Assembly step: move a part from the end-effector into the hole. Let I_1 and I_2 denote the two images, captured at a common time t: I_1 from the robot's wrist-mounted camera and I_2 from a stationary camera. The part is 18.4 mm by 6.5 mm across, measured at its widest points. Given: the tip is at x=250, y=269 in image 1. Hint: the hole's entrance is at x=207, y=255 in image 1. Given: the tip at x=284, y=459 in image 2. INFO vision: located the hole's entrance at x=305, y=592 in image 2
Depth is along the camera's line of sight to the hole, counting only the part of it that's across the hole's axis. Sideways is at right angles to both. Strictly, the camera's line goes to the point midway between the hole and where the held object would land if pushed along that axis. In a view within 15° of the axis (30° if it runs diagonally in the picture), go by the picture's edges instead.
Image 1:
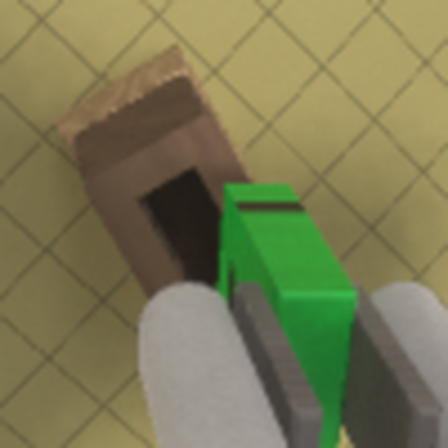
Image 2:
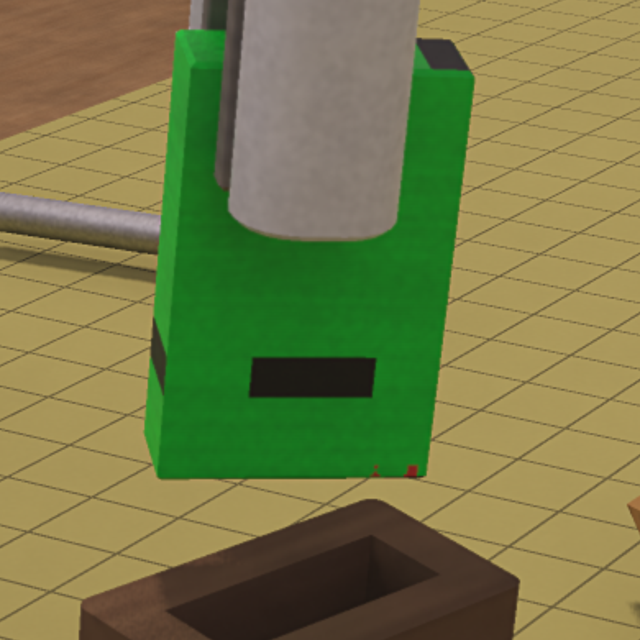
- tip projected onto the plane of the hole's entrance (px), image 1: x=235, y=241
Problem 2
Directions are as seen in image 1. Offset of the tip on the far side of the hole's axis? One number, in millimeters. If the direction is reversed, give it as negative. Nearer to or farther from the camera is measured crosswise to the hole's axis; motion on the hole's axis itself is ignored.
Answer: -0.1
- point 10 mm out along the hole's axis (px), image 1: x=222, y=288
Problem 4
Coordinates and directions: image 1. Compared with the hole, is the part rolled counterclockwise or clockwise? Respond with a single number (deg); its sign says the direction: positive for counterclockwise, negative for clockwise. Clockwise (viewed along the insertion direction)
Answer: -32
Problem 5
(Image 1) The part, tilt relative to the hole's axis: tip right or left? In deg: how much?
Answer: right, 1°
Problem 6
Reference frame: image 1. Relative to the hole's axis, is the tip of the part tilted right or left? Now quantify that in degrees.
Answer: right, 1°
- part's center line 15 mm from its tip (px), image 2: x=304, y=259
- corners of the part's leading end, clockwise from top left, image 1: x=224, y=181, x=288, y=182, x=273, y=352, x=212, y=352
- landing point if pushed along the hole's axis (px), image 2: x=274, y=571
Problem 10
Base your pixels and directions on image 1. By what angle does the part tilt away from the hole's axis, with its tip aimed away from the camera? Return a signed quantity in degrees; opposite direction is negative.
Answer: 0
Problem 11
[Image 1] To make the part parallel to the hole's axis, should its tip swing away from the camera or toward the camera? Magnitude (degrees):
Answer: 0°
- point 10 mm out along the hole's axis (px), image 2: x=317, y=463
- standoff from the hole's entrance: 8.8 mm
